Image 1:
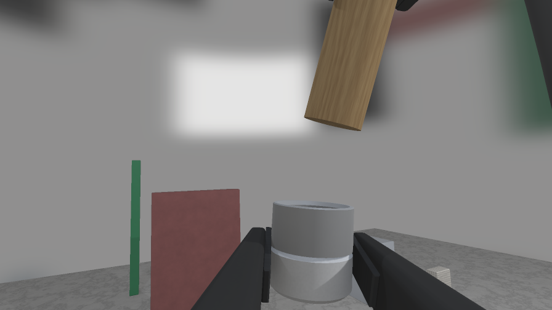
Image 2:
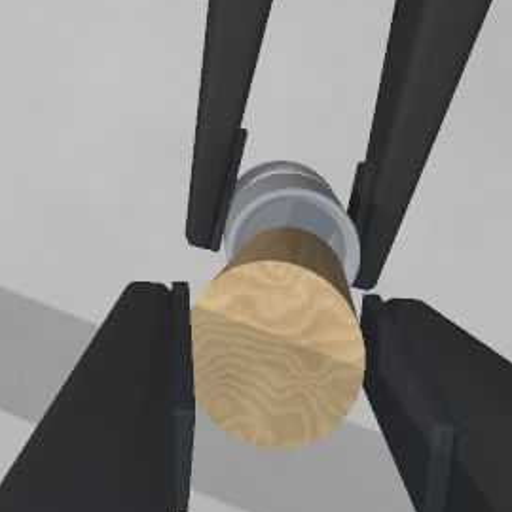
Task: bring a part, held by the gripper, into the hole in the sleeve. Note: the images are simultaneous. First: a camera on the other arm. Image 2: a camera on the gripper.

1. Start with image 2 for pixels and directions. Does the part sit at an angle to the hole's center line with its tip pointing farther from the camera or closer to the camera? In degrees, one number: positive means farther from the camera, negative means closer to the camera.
14
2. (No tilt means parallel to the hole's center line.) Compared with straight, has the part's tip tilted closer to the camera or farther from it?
Farther from the camera.
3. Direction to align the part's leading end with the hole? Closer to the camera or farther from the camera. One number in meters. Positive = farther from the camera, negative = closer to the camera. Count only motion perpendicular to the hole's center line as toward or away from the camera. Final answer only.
0.0053
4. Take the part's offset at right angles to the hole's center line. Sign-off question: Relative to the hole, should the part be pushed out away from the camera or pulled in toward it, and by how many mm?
Out away from the camera, 5.3 mm
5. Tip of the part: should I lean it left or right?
Left.
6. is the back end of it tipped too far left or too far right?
left
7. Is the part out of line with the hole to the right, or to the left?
left
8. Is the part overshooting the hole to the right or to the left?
left
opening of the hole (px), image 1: (312, 203)
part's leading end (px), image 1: (331, 124)
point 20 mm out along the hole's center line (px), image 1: (315, 150)
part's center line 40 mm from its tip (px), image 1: (360, 16)
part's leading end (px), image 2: (287, 285)
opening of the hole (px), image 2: (293, 254)
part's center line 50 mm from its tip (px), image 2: (274, 342)
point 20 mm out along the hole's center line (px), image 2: (304, 287)
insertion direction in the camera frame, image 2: [0.04, -0.09, 1.00]
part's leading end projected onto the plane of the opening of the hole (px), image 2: (273, 235)
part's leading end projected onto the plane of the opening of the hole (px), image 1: (328, 205)
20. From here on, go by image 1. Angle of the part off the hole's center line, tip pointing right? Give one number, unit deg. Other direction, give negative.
-12
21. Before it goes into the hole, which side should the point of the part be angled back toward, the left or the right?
It should be angled back toward the right.
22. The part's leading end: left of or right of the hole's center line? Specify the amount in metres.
right, 0.0058 m
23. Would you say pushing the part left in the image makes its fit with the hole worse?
No
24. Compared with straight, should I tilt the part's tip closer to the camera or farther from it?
Closer to the camera.
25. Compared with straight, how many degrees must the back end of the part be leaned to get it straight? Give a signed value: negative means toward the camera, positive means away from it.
+8°
